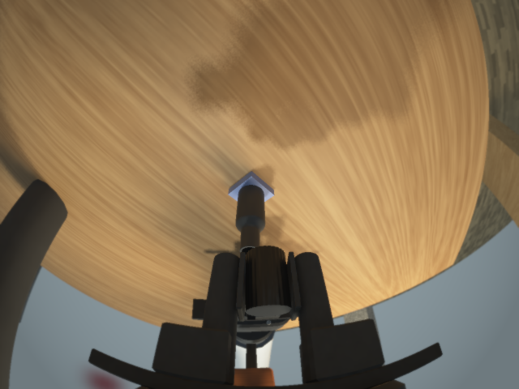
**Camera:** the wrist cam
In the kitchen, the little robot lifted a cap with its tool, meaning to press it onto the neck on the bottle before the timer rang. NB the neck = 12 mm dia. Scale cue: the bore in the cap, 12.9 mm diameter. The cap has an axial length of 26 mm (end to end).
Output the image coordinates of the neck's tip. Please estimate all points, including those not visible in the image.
(249, 251)
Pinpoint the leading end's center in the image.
(265, 256)
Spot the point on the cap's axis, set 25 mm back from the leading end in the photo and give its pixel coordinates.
(268, 308)
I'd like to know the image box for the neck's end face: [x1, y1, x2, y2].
[239, 246, 259, 256]
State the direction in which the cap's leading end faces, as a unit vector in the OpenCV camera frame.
[-0.04, -0.67, 0.74]
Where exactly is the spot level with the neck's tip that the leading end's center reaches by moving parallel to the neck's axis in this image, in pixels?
(264, 229)
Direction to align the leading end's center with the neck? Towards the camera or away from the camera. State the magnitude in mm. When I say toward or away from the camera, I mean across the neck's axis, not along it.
Away, 21.6 mm
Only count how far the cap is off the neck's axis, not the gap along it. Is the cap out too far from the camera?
No
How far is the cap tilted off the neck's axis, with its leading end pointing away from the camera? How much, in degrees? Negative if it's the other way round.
0
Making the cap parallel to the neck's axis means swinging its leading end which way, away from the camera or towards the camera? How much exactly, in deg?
0 degrees
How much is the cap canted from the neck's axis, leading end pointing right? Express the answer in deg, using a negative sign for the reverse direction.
-1
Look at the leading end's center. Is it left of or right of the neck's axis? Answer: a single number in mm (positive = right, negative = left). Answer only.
8.0
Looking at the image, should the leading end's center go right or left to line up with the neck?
Left
